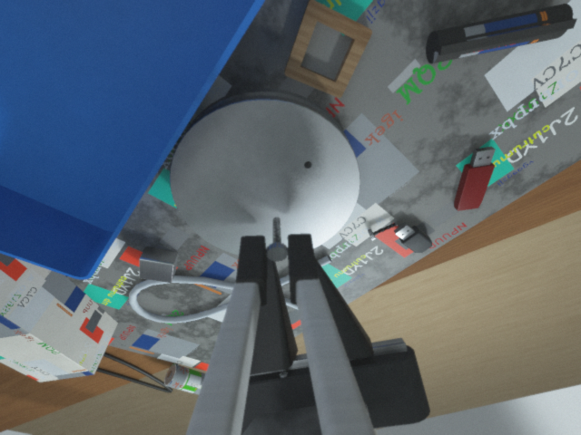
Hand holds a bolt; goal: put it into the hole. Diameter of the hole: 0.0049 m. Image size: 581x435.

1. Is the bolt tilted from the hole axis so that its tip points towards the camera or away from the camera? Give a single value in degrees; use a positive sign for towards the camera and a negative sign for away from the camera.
2

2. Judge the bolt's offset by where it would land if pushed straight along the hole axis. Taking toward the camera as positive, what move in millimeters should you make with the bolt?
4 mm

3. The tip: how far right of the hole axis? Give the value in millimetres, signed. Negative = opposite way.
-20
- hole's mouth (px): (308, 165)
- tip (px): (276, 219)
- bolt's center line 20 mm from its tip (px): (277, 249)
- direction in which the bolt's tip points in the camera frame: [-0.05, -0.66, 0.75]
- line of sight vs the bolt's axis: 42°
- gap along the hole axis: 44 mm
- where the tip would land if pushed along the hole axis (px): (275, 174)
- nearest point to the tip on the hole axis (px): (317, 208)
